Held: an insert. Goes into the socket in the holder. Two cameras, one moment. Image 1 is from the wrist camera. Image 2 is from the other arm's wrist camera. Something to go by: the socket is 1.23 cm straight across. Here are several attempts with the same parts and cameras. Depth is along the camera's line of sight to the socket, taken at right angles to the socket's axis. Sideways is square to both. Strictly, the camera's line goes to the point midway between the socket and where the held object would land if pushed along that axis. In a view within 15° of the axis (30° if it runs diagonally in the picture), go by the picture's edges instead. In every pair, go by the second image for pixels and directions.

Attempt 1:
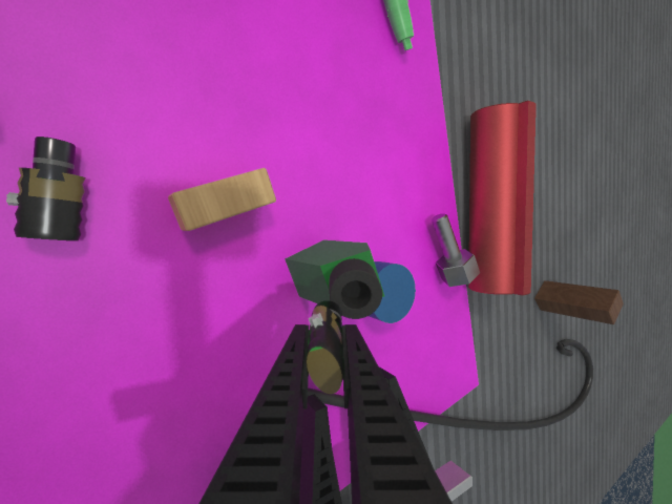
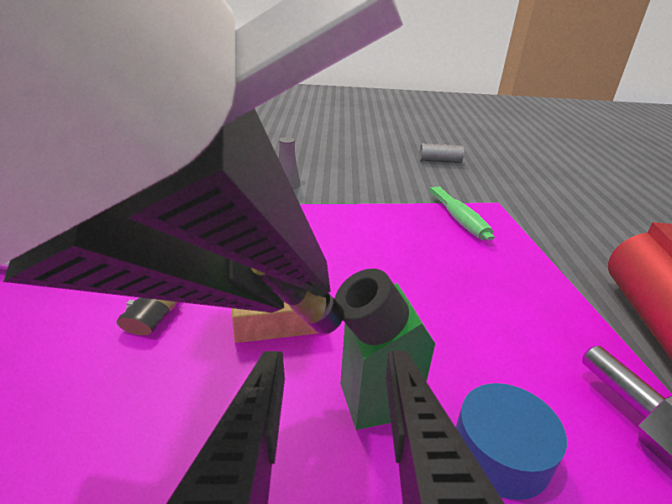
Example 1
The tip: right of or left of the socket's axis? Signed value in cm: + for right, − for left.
-1.38
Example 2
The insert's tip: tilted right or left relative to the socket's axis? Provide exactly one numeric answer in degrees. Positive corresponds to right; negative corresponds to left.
3
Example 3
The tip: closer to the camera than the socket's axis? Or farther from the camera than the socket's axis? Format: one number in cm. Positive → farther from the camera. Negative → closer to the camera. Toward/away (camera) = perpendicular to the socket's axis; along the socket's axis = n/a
-0.08
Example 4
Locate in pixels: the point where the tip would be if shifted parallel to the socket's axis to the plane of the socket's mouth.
(330, 319)
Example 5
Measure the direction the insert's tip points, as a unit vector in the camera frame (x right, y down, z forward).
[0.51, 0.61, 0.61]

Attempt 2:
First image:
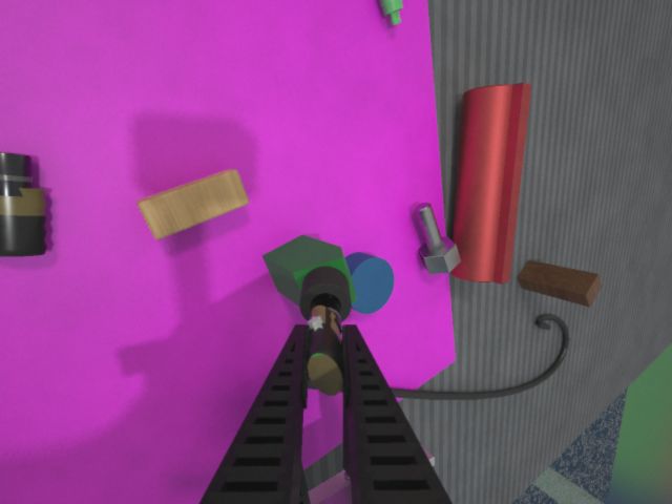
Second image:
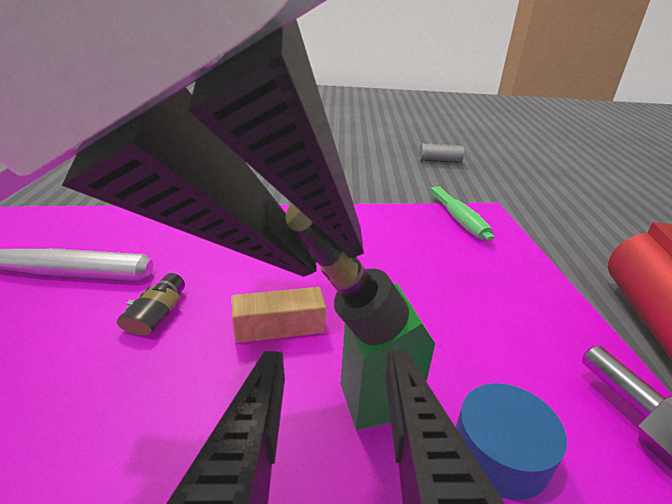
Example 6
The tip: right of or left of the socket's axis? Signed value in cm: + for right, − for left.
0.00
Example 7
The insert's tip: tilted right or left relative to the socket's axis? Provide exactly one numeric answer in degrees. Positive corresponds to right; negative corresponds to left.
0
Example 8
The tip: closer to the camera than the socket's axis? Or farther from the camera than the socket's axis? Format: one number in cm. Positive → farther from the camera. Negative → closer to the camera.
0.00
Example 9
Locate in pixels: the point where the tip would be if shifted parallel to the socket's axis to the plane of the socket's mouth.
(360, 292)
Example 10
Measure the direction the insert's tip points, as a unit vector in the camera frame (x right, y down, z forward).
[0.48, 0.65, 0.59]
